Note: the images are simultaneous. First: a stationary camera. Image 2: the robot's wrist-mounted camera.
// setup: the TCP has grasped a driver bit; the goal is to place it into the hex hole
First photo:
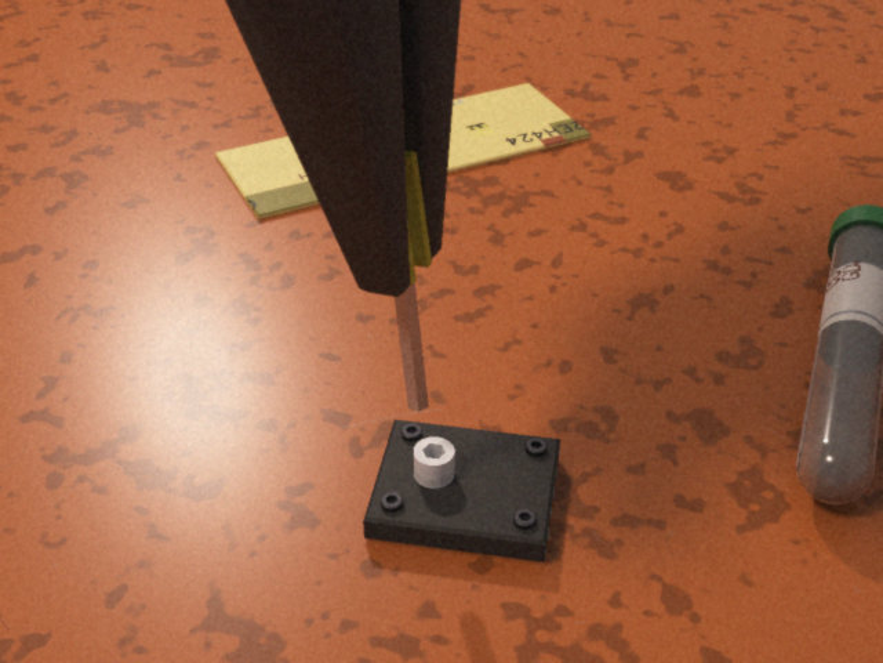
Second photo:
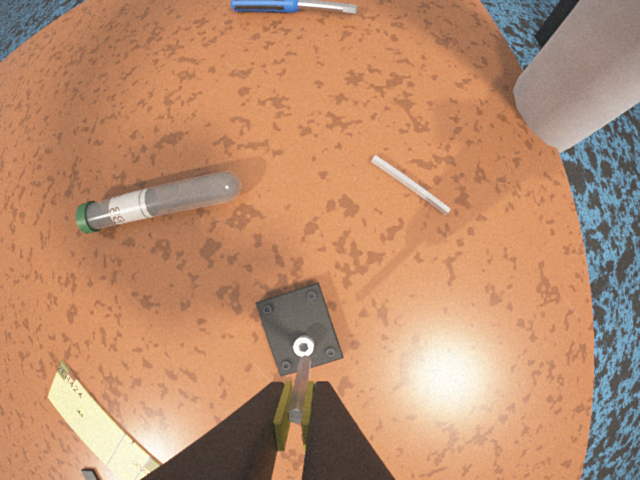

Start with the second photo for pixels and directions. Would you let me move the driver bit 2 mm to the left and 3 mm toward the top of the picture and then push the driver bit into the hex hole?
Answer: Not yet. Swing the driver bit's back end 4 degrees toward the top of the picture, pivoting on its tip. Roll it 16 degrees anticlockwise, as seen from its back end. Then make that move, and push it straight in.
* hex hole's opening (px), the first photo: (434, 451)
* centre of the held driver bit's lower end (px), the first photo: (418, 405)
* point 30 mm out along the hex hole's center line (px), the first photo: (433, 349)
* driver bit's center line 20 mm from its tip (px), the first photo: (409, 333)
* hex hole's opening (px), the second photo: (303, 347)
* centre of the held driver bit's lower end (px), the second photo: (305, 360)
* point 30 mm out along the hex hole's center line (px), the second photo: (296, 362)
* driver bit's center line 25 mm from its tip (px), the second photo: (302, 381)
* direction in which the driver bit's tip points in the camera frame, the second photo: [0.00, 0.09, 1.00]
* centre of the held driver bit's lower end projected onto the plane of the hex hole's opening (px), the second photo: (307, 352)
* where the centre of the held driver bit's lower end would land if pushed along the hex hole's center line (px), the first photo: (419, 452)
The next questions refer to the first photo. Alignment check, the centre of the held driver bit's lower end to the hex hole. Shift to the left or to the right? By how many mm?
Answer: 3 mm right
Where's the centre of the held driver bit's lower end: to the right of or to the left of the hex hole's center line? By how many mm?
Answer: 3 mm left
